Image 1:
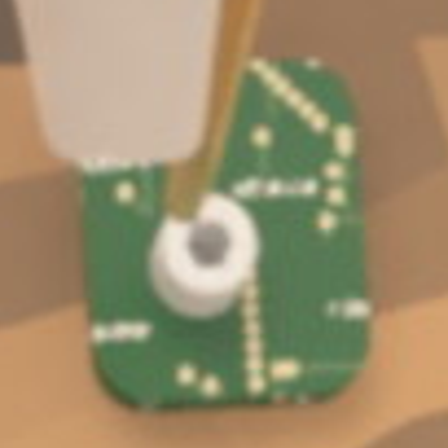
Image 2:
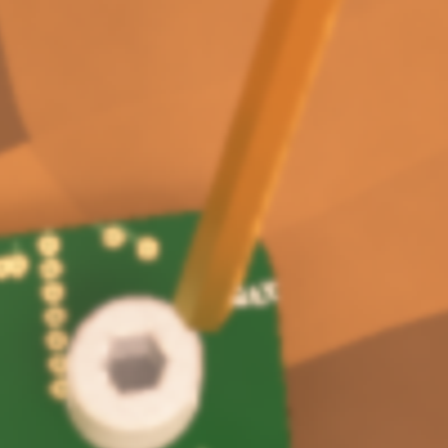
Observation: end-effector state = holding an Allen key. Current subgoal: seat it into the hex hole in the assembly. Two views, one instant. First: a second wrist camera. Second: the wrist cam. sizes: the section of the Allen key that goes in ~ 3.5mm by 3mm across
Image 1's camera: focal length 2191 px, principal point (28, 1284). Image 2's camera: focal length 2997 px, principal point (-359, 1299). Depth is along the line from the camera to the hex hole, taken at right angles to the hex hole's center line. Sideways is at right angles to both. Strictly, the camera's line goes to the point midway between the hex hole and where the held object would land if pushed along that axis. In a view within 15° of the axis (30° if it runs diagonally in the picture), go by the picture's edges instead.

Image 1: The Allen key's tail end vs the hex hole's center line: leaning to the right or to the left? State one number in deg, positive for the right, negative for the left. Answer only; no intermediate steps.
-2

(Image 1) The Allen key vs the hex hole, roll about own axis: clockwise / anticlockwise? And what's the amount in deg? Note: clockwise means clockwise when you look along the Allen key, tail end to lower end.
5° clockwise

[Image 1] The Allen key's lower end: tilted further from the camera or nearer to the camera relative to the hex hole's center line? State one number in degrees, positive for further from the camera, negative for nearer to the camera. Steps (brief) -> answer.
Lower end at (184, 204)
30 mm back along its center line: (209, 96)
If it were straight, that would be at (265, 19)
The difference has a component of 89.9 px nearer to the camera
At about 15.05 px/mm, that's 89.9 / 15.05 = 6.0 mm
Its tail end leans asin(6.0 / 30) = 12° that way, so its lower end points further from the camera
Answer: 12

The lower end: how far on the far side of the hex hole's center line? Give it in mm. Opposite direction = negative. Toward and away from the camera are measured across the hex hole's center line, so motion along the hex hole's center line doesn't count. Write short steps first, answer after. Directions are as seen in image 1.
Image 1: lower end at (184, 204), hex hole at (209, 243)
Image 2: lower end at (201, 309), hex hole at (134, 361)
Let g be the gap along the axis, d the offset away from image 1's camera, and s the offset to the right in image 1
s ≈ -3.2 mm
In image 1 it looks 1.6 mm out along the axis: 0.4 g + 0.92 d + 0.02 s = 1.6
In image 2 it looks 3.1 mm out along the axis: 0.34 g - 0.89 d + 0.31 s = 3.1
Solving: g = 7.8 mm, d = -1.6 mm
Answer: -1.6

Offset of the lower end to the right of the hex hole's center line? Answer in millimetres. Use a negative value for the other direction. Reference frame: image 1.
-3.2

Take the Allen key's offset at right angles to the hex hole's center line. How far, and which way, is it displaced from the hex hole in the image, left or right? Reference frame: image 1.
3.2 mm left
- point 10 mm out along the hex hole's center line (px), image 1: (233, 194)
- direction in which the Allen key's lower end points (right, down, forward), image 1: [0.01, -0.24, 0.97]
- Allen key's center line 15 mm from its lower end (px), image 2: (250, 164)
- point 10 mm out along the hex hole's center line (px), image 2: (140, 301)
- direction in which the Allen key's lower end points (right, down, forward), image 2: [0.00, 0.20, 0.98]
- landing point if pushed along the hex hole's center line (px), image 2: (194, 356)
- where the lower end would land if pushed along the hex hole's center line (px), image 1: (167, 243)
